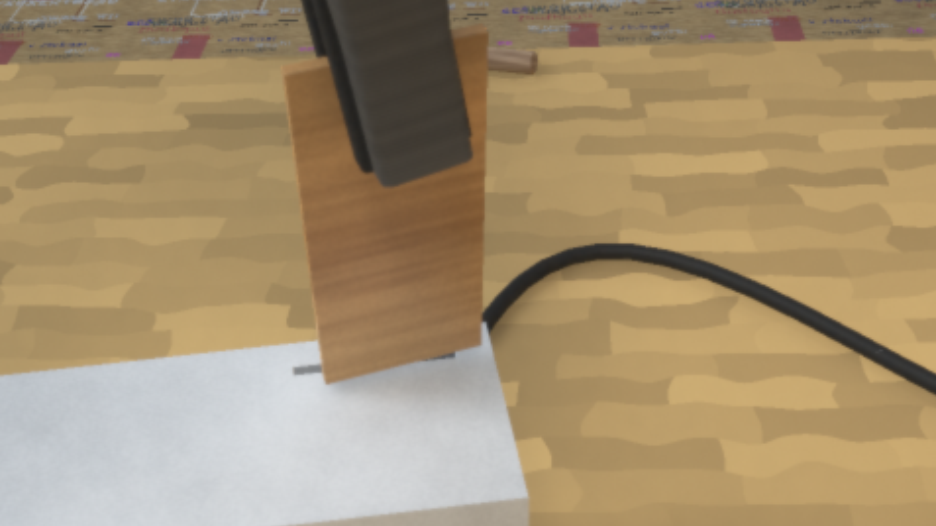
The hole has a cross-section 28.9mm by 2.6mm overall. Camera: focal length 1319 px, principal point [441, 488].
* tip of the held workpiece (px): [402, 361]
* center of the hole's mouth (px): [375, 361]
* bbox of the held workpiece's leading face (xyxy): [322, 337, 481, 385]
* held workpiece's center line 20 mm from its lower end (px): [398, 282]
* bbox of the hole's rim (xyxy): [293, 348, 456, 374]
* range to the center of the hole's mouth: 23.6 cm
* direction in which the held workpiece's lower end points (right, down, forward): [0.01, 0.56, 0.83]
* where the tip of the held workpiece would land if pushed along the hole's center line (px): [403, 372]
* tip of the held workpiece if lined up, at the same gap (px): [373, 350]

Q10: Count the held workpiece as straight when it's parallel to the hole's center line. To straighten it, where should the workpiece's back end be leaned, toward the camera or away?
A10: It should be leaned away from the camera.

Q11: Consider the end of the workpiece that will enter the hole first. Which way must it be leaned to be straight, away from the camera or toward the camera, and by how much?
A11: Toward the camera, 15°

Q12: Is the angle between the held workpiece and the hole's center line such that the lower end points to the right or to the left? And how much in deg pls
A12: left, 1°

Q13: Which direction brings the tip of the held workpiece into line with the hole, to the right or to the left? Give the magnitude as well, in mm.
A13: left, 5 mm

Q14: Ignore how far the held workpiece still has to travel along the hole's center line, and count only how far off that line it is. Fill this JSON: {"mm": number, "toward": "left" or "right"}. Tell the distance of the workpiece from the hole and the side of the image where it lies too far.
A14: {"mm": 5, "toward": "right"}

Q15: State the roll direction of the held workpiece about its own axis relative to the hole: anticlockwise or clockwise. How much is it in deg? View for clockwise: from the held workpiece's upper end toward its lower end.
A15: anticlockwise, 11°

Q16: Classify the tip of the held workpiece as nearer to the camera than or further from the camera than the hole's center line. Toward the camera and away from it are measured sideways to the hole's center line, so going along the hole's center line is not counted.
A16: nearer

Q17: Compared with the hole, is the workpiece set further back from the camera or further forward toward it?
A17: Further forward
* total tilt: 15°
